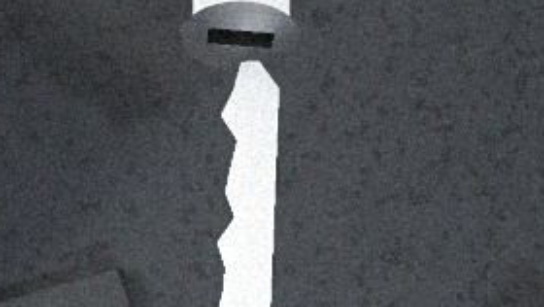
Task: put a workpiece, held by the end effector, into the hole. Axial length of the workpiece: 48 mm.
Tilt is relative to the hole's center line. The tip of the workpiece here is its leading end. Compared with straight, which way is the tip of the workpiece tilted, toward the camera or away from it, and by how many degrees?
Toward the camera, 11°
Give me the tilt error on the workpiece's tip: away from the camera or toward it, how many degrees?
Toward the camera, 11°
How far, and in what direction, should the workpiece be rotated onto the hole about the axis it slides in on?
17 degrees clockwise
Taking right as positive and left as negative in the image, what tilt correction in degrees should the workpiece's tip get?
-2°
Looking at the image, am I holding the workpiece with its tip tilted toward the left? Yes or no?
No
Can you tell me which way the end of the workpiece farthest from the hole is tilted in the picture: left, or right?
Left
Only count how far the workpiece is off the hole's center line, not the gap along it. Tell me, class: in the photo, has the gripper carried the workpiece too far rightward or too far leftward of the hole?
It has carried it too far rightward.
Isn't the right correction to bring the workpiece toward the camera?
Yes
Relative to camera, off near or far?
Far
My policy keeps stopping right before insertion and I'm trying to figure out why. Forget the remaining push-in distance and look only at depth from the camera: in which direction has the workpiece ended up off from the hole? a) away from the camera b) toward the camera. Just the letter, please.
a
